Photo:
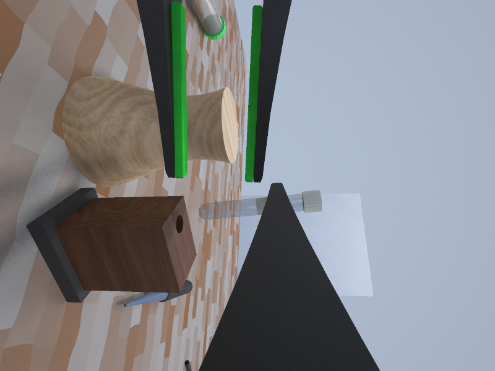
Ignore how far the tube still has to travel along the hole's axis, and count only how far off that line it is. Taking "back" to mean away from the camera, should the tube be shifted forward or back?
forward

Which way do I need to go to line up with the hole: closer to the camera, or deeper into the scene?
Closer to the camera.

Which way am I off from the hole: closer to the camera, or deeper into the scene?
Deeper into the scene.

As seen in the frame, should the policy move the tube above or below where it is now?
Below

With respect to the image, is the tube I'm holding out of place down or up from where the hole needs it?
up

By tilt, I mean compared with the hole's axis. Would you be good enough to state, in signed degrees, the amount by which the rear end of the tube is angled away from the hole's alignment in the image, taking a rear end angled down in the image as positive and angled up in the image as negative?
-4°

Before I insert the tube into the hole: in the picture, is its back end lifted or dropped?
Lifted
